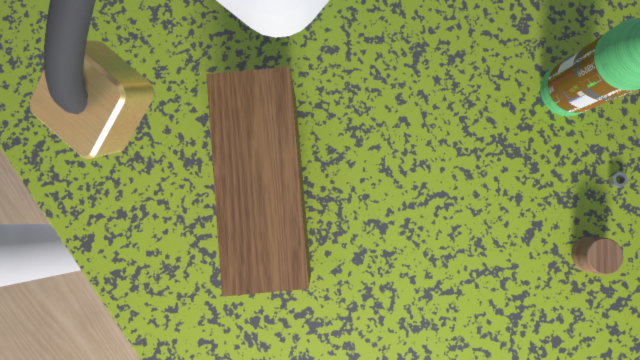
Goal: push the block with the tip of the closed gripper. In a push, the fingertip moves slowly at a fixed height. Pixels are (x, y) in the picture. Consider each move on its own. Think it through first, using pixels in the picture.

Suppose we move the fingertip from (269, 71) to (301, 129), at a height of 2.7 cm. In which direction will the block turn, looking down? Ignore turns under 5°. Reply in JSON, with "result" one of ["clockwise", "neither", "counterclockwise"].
Center of mass: (263, 184)
Looking along the push, its line passes 5.0 cm left of the center of mass.
Pushing on the left turns it clockwise.
Answer: {"result": "clockwise"}

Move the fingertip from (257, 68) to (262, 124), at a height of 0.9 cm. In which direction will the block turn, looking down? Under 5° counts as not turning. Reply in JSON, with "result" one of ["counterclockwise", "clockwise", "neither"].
Center of mass: (263, 184)
Looking along the push, its line passes 0.1 cm right of the center of mass.
That leaves almost no lever to turn it.
Answer: {"result": "neither"}
